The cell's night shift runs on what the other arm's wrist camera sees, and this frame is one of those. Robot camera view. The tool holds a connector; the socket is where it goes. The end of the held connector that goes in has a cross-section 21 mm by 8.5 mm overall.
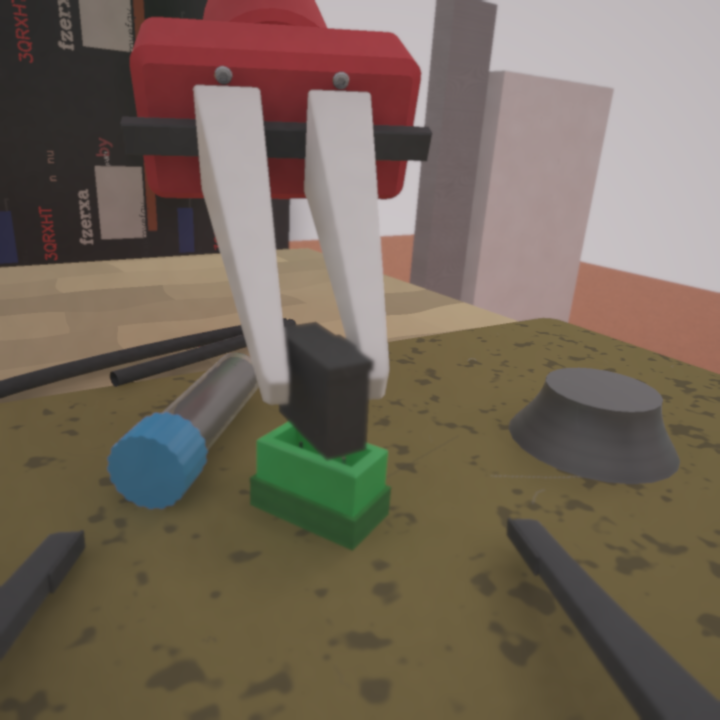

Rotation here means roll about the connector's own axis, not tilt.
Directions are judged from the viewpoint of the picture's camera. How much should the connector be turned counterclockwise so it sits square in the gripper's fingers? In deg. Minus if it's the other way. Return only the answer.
-19.8
